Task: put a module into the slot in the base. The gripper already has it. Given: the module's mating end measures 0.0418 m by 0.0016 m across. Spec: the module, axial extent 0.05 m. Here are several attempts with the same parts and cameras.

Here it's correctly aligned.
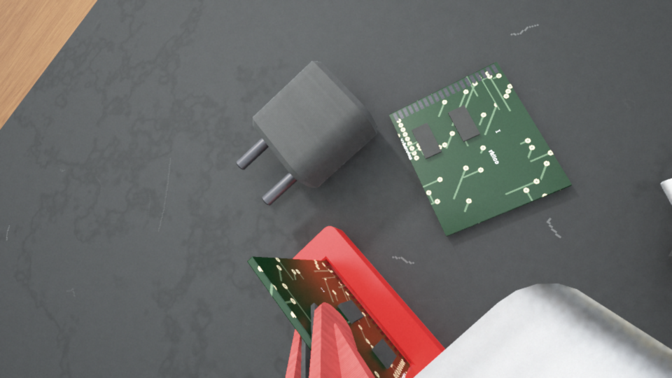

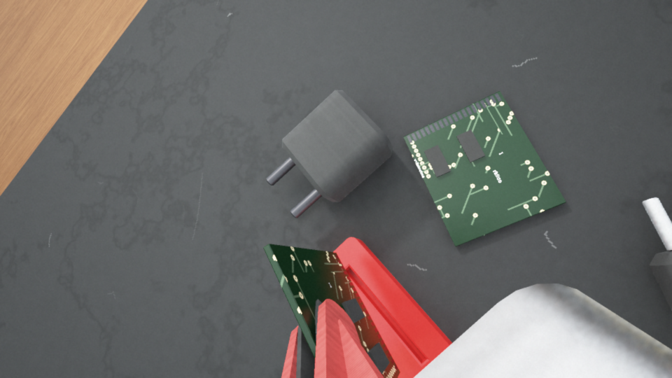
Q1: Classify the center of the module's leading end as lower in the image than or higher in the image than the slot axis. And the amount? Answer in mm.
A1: Higher, 2.8 mm
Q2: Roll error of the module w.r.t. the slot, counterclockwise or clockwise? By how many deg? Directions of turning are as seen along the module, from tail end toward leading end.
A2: Clockwise, 12°
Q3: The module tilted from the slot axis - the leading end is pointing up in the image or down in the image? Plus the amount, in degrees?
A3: 0°

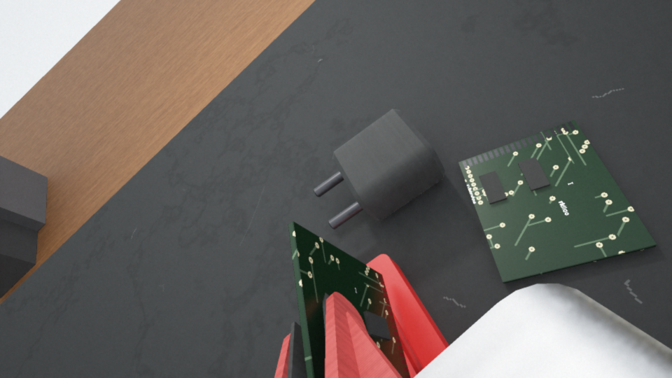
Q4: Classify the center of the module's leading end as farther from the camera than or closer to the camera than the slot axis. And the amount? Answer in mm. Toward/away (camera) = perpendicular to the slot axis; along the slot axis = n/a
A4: Closer, 0.4 mm
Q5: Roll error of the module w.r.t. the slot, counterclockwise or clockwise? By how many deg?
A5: Clockwise, 15°
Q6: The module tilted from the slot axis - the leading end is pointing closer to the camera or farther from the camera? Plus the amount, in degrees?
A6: Closer, 2°

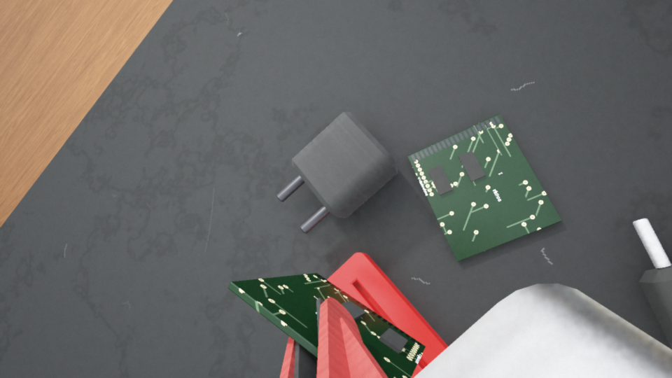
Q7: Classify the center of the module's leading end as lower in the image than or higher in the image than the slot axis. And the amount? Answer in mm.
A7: Higher, 8.5 mm
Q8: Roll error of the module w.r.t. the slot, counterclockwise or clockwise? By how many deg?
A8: Counterclockwise, 18°
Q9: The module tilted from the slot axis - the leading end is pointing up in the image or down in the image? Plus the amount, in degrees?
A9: Up, 2°

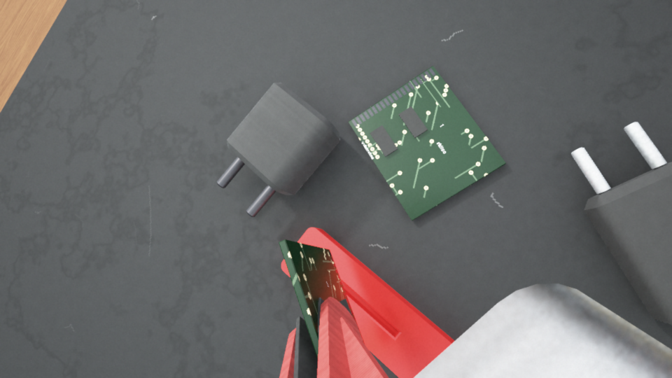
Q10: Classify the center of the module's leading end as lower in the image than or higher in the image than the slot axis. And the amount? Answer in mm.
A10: Lower, 2.3 mm
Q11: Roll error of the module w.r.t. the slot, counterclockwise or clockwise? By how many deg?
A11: Clockwise, 29°
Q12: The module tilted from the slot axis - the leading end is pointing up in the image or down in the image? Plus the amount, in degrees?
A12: Down, 3°

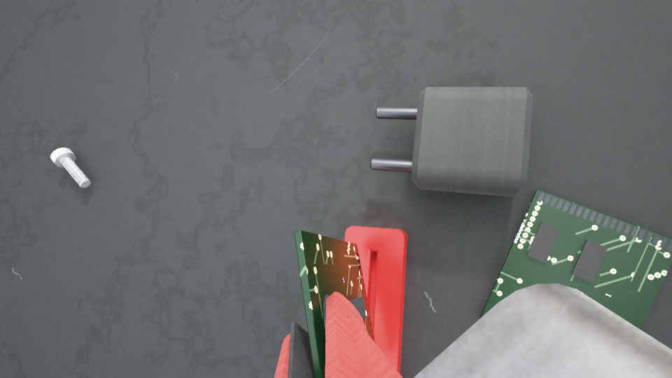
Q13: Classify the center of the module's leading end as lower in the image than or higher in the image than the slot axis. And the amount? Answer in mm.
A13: Higher, 3.6 mm
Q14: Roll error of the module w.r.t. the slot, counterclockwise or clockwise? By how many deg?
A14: Counterclockwise, 16°
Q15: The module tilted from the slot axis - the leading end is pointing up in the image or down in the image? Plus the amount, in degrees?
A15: Down, 6°
